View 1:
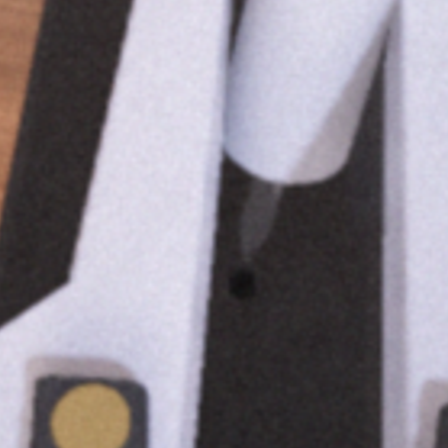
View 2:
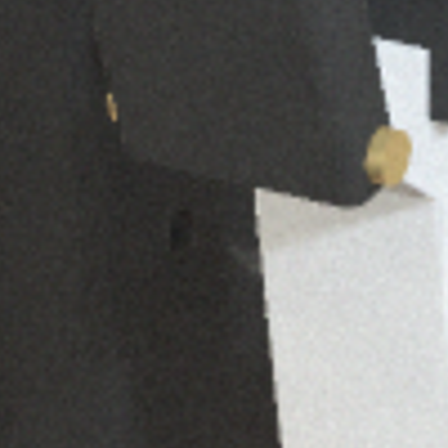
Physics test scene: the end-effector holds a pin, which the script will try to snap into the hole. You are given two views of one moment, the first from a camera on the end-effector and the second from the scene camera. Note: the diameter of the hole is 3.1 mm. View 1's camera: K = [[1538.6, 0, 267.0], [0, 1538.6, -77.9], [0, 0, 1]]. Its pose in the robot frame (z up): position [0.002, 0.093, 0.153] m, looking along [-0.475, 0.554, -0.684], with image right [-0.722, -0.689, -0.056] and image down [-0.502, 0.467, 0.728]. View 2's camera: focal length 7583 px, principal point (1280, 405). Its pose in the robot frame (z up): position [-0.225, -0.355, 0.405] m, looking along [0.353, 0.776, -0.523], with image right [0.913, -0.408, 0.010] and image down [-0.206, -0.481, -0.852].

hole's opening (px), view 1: (244, 283)
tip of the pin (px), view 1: (245, 259)
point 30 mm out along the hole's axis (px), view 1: (247, 85)
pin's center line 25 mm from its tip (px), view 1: (309, 42)
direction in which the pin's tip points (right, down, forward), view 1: [-0.21, 0.82, 0.52]
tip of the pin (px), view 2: (222, 240)
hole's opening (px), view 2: (181, 229)
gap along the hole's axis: 4.1 mm
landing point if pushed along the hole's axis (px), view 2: (180, 230)
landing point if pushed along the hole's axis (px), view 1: (245, 283)

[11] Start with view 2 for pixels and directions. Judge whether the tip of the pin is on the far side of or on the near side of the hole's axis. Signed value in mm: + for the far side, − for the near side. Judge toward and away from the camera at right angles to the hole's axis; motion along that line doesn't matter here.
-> 0.0

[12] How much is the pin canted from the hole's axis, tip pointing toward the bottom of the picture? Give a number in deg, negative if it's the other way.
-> -18.2
